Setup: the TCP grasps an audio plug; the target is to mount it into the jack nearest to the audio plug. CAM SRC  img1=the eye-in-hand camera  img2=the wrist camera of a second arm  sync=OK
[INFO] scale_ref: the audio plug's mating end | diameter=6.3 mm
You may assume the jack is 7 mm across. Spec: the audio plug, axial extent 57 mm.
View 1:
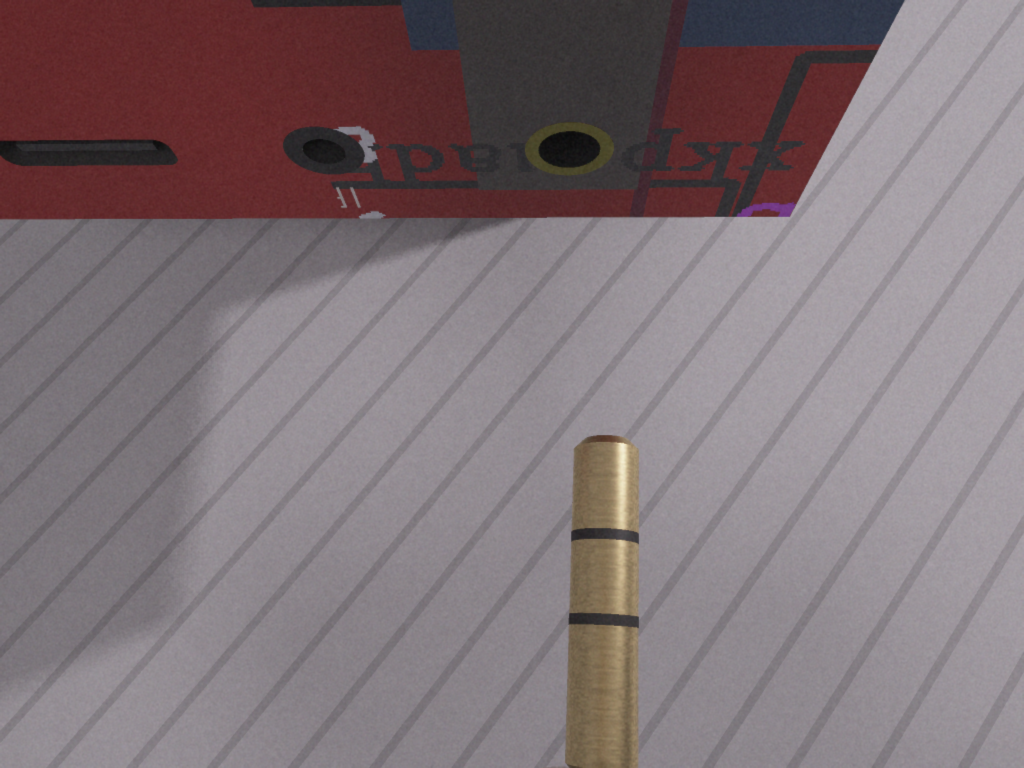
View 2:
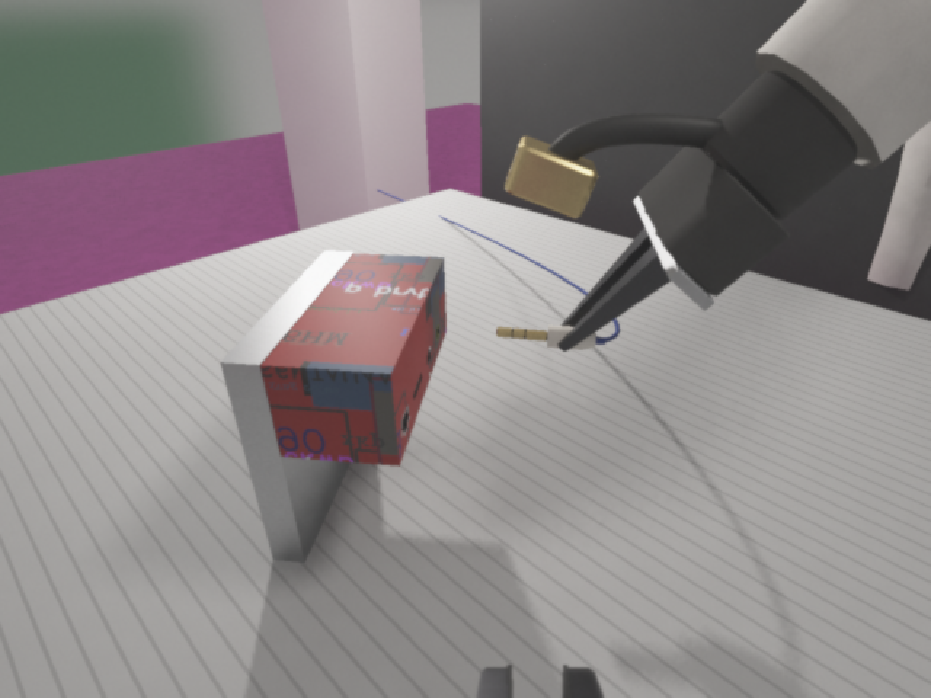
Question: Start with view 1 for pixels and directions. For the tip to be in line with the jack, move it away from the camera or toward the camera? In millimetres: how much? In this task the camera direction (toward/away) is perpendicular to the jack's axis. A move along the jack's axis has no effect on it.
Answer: 0.6 mm away

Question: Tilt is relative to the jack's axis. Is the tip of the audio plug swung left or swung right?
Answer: It's swung right.

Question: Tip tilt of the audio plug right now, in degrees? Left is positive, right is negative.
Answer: -2°

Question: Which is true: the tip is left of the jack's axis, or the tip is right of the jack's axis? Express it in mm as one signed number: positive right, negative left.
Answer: 3.6
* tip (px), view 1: (606, 440)
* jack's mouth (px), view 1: (569, 149)
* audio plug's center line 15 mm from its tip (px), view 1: (604, 598)
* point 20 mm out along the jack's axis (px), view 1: (569, 312)
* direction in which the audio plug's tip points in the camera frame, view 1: [0.05, -0.95, 0.31]
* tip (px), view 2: (496, 331)
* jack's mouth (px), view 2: (437, 332)
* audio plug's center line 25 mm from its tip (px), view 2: (539, 335)
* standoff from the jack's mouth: 34.1 mm
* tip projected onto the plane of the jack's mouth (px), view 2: (438, 328)
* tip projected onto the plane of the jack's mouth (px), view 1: (601, 145)

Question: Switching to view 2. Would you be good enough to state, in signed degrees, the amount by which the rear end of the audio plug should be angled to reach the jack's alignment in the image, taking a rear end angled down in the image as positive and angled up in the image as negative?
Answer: -2°

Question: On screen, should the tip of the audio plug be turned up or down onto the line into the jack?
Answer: down
